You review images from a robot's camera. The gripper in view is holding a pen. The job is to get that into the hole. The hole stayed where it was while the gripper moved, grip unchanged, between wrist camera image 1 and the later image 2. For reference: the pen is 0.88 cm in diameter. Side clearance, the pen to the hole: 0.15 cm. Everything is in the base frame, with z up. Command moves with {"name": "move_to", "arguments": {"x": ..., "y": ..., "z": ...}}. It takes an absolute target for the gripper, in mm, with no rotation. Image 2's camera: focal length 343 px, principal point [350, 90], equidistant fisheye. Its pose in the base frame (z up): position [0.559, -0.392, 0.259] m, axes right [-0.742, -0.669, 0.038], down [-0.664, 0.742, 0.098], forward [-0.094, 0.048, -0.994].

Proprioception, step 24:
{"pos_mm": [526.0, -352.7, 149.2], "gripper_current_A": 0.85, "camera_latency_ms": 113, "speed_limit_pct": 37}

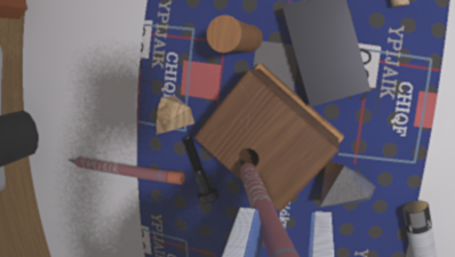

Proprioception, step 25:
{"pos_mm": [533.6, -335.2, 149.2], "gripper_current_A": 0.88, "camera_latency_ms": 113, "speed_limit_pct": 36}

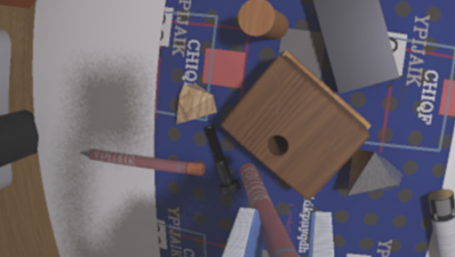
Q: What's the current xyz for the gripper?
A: [533.6, -335.2, 149.2]
